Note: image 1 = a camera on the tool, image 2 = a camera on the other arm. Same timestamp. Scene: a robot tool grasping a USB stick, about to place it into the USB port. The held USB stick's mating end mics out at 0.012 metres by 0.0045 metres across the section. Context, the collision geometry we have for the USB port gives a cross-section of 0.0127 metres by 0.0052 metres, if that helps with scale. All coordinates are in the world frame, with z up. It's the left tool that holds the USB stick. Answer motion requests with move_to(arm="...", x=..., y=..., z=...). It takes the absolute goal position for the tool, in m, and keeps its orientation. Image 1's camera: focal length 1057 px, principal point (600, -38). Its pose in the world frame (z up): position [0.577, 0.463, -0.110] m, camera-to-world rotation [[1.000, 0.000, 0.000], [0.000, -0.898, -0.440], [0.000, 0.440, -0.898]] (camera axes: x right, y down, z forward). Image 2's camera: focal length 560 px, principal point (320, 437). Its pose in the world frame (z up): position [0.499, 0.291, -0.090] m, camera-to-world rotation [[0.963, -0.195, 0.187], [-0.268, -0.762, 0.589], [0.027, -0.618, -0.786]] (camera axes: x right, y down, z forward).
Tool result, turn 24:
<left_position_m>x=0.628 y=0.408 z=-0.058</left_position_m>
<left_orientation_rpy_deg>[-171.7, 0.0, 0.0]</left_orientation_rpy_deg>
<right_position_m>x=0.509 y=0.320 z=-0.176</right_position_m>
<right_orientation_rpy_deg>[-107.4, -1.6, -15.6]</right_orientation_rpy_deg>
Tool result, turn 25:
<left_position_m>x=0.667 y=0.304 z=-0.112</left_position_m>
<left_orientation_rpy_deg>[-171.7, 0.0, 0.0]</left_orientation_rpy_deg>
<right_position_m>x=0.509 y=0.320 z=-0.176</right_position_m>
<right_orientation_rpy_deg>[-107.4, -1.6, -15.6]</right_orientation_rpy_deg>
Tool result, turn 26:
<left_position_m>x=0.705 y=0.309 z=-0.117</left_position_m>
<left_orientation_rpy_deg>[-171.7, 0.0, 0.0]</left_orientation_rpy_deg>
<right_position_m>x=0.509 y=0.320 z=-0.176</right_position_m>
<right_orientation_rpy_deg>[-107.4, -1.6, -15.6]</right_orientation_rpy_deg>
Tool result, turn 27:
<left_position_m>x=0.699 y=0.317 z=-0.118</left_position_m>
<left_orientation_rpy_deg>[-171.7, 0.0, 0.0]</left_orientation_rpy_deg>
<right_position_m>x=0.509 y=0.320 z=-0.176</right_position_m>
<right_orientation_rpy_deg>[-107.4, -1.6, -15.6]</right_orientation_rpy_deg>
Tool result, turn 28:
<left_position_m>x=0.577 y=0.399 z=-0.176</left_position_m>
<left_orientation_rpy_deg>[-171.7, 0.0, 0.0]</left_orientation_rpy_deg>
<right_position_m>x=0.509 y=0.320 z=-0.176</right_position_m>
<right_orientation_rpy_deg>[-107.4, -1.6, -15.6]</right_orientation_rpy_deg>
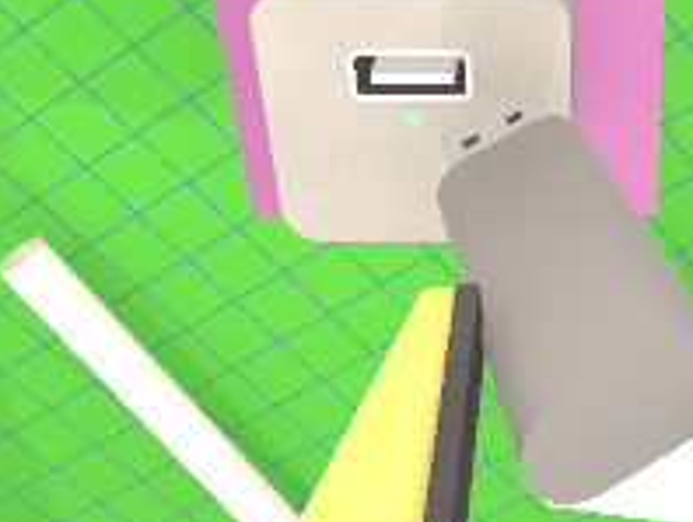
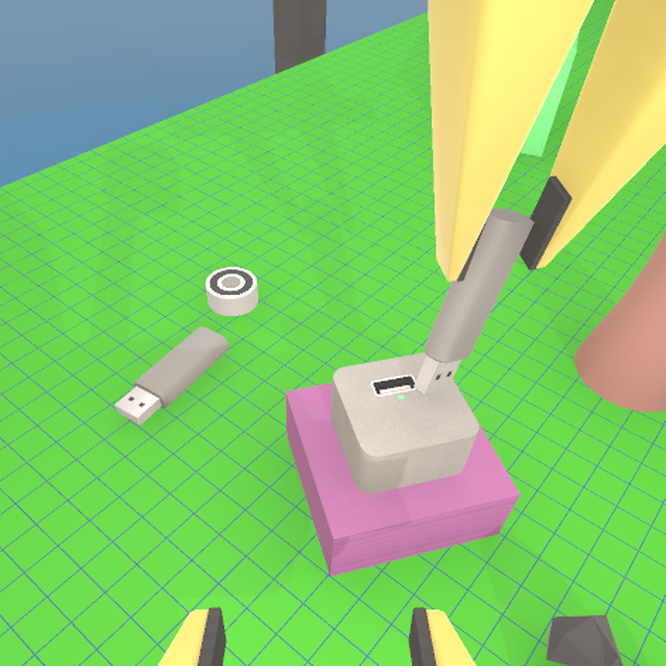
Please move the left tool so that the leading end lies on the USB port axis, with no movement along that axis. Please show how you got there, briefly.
Now at x=0.577 y=0.399 z=-0.176
Move by x=-0.009 y=0.005 z=0.000
x: 0.577 - 0.009 = 0.568
y: 0.399 + 0.005 = 0.404
z: -0.176 + 0.000 = -0.176
Answer: move_to(arm="left", x=0.568, y=0.404, z=-0.176)

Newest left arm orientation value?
[-171.7, 0.0, 0.0]

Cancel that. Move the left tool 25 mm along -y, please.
move_to(arm="left", x=0.577, y=0.374, z=-0.176)
